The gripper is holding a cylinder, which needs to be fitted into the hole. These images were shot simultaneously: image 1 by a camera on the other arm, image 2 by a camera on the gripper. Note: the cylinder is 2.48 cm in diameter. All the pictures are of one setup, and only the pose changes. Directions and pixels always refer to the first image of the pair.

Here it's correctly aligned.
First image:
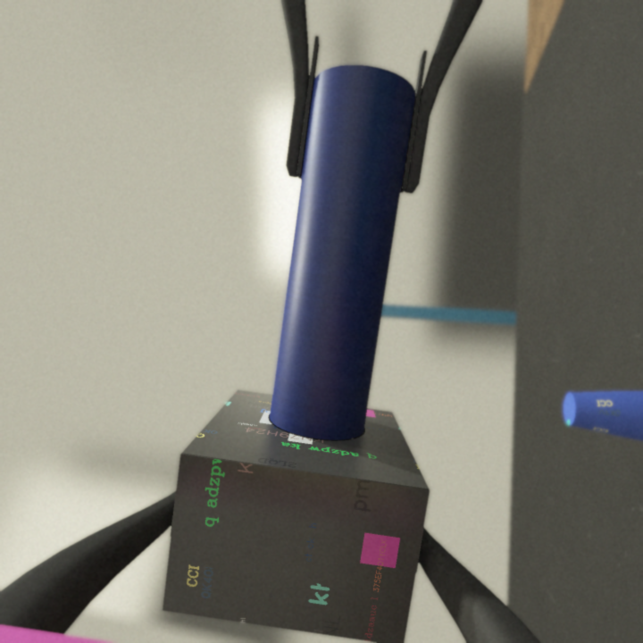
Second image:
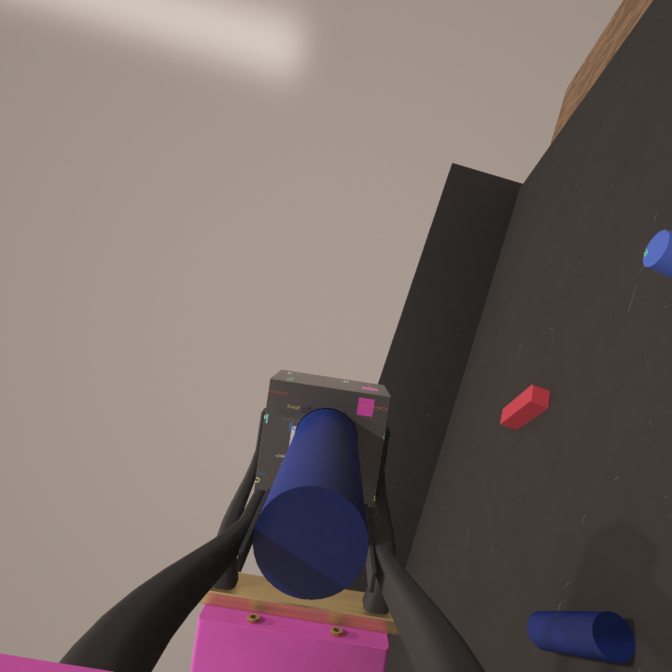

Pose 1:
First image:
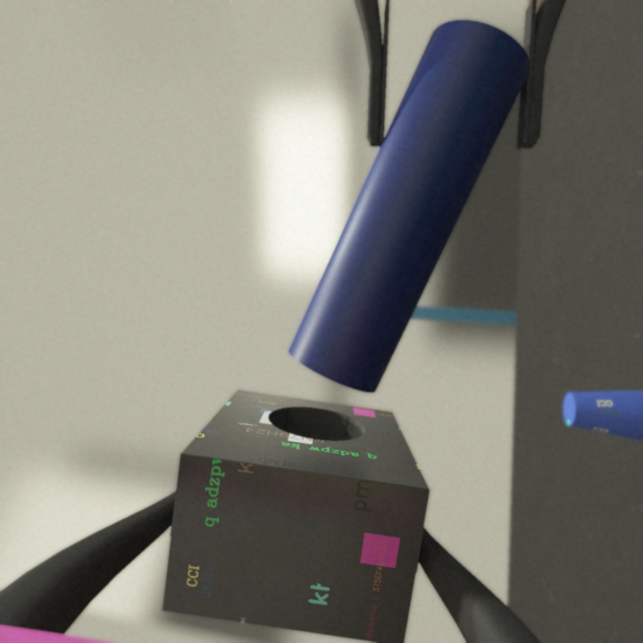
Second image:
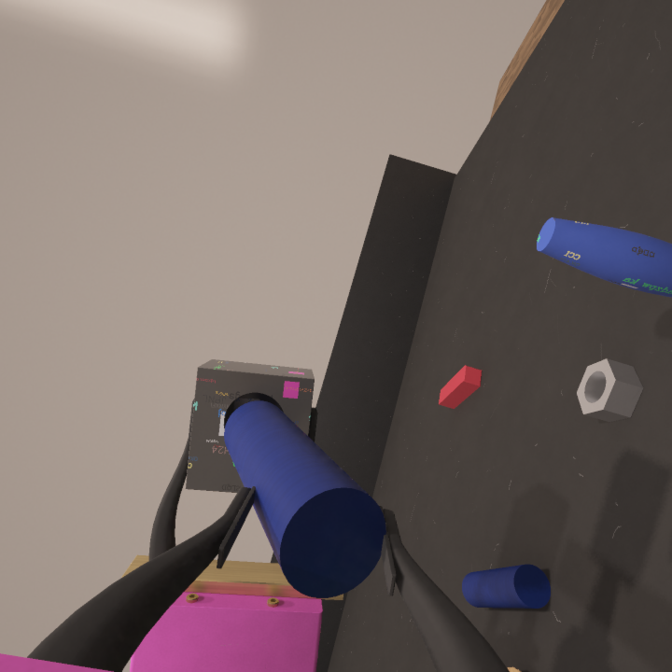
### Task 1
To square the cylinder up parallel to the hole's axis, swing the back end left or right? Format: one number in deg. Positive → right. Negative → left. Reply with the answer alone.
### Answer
-16.5

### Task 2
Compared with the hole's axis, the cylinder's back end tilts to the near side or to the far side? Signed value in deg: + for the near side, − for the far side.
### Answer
0.4

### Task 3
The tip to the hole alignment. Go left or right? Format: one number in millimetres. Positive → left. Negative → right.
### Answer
2.0
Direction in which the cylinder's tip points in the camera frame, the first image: [-0.41, 0.90, 0.10]
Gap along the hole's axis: 14.3 mm

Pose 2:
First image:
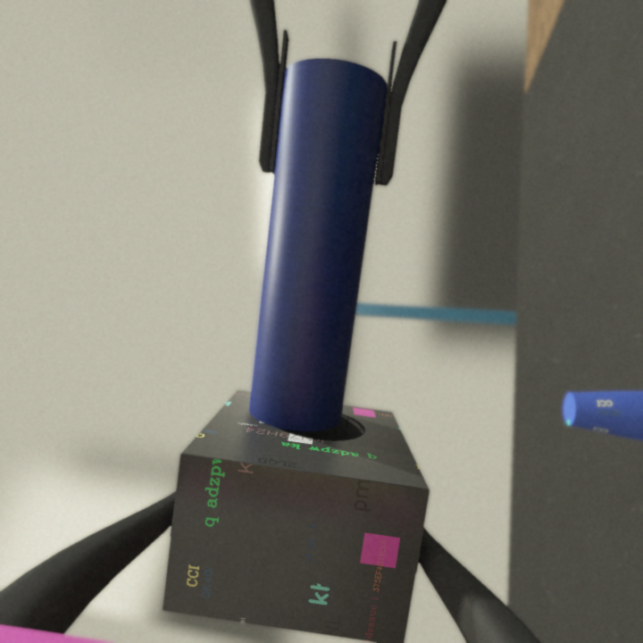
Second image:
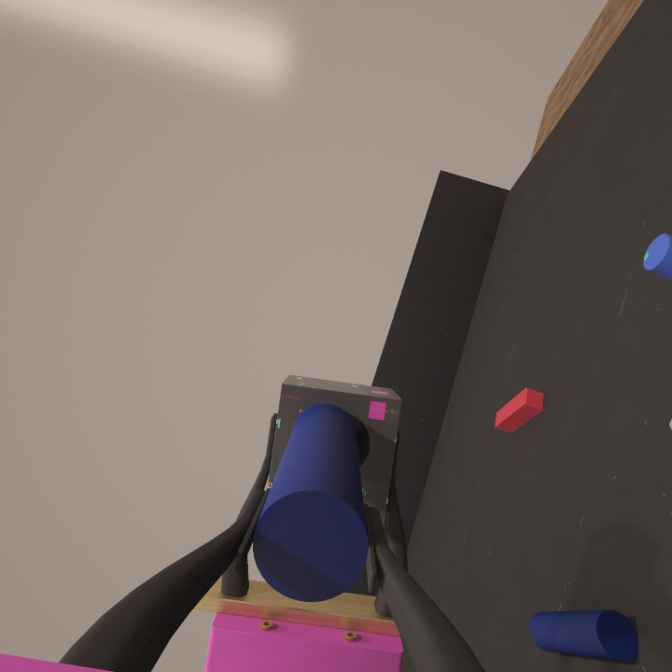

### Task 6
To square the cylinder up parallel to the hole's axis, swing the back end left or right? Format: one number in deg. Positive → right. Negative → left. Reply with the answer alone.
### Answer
0.8

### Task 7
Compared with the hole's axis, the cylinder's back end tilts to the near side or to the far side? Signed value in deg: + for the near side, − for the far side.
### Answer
3.0

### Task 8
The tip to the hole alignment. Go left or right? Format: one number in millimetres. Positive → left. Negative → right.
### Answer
-5.9
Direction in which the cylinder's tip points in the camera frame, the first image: [-0.13, 0.98, 0.14]
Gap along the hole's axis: 0.8 mm
